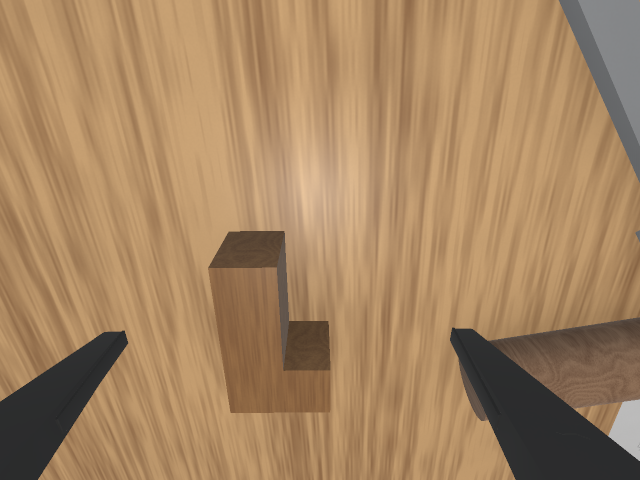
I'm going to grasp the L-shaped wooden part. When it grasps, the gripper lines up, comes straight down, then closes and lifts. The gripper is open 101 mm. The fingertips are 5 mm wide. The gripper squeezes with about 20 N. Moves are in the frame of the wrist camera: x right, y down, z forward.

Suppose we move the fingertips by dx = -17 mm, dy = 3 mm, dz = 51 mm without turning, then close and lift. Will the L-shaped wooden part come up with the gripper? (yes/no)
yes

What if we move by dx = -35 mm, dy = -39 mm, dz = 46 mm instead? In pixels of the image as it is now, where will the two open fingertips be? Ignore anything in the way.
(104, 219) and (333, 217)

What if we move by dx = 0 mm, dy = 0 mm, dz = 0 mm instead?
(126, 336) and (450, 333)

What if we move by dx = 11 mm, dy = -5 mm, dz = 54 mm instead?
(212, 293) and (431, 291)

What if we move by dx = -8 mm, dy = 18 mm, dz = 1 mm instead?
(102, 393) and (422, 390)

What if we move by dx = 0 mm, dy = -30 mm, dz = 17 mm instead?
(152, 241) and (433, 239)

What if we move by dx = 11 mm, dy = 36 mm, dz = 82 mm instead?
(229, 362) and (416, 360)
